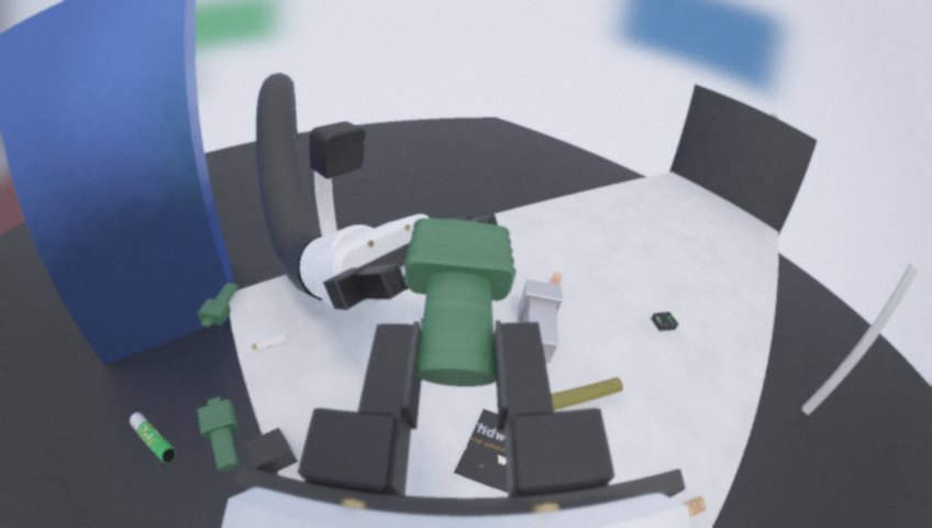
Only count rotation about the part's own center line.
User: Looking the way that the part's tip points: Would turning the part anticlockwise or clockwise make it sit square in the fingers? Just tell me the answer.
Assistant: anticlockwise
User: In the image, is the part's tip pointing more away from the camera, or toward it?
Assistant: away
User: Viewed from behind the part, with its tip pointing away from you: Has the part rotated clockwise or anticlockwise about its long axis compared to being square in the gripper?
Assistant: clockwise
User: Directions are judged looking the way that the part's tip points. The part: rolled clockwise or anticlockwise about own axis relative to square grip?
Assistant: clockwise
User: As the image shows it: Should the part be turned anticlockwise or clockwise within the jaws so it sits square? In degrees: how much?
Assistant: anticlockwise, 9 degrees
